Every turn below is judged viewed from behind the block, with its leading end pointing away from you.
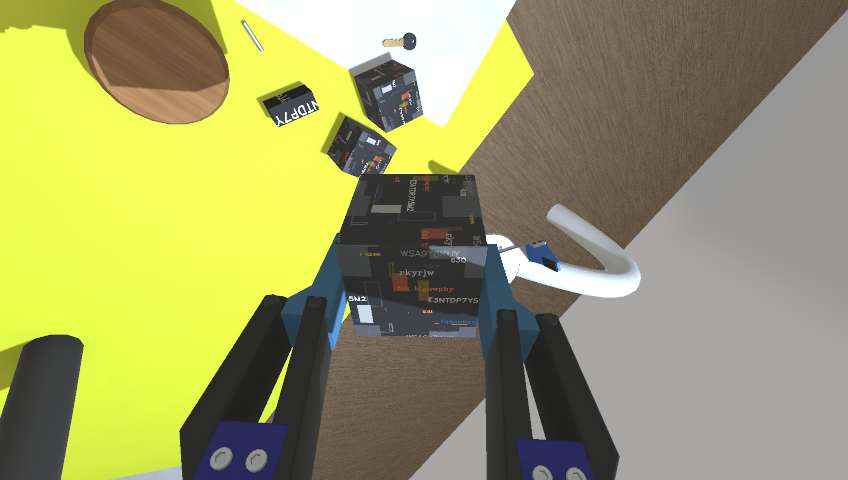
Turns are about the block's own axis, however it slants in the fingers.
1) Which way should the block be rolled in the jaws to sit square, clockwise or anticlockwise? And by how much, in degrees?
5 degrees clockwise

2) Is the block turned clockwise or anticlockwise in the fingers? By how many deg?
5 degrees anticlockwise
